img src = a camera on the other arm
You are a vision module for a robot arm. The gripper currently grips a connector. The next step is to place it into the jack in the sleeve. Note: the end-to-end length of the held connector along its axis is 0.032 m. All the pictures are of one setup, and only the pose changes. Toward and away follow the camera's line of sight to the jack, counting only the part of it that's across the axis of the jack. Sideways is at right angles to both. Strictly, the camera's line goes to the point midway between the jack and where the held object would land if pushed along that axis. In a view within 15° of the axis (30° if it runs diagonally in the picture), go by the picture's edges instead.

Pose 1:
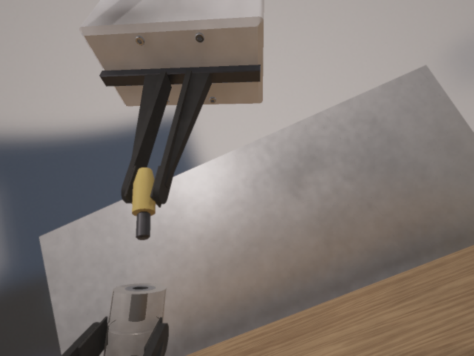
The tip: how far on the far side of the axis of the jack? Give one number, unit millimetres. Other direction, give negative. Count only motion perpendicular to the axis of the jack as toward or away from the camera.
-3.3
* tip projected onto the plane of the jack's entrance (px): (136, 290)

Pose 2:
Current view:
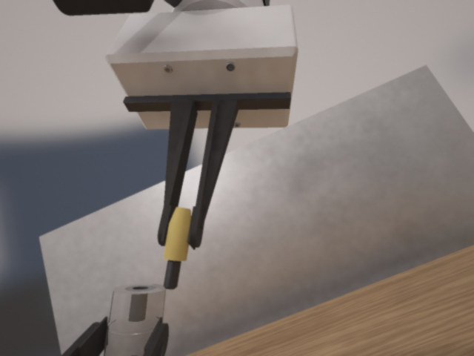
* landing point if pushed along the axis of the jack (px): (169, 289)
